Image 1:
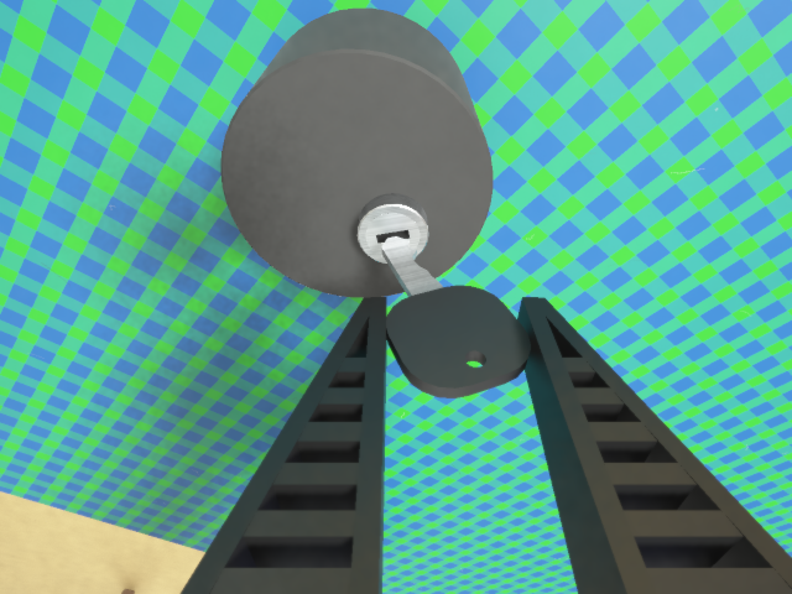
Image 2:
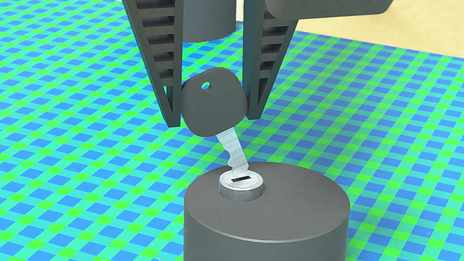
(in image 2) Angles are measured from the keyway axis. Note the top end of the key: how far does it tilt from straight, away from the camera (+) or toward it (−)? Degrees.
-5°
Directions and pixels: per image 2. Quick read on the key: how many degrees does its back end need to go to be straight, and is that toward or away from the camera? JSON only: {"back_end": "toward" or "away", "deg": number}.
{"back_end": "away", "deg": 5}
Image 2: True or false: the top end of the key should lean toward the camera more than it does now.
False
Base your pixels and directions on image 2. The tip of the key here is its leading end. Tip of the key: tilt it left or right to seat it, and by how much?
Left by 21°
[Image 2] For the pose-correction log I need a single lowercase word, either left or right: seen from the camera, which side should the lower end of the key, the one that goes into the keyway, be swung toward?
left
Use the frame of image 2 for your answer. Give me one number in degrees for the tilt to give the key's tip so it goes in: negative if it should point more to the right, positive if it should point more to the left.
+21°
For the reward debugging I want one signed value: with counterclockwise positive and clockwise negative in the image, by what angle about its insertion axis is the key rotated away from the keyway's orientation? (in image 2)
-11°
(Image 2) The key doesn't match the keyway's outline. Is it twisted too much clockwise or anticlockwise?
clockwise
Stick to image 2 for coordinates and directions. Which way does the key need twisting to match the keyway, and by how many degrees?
Counterclockwise, 11°
